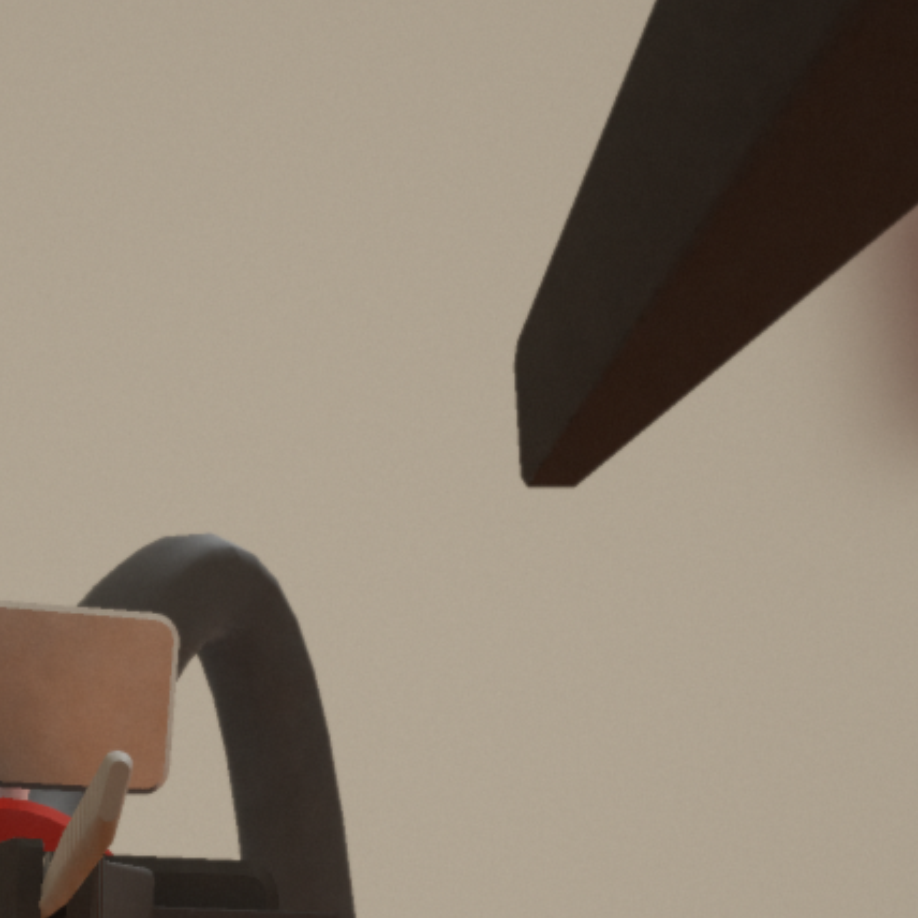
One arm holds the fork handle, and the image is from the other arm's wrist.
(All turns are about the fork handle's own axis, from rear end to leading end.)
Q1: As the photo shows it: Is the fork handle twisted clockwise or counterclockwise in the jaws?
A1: clockwise
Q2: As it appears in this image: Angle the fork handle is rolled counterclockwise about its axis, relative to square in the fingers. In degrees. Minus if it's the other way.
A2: -13
